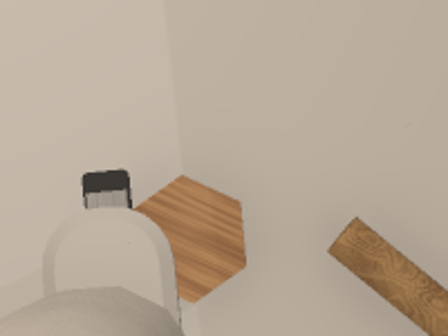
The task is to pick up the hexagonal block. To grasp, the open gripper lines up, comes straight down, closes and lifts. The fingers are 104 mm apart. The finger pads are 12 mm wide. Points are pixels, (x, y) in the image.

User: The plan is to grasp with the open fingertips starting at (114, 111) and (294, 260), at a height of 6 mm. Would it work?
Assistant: No.
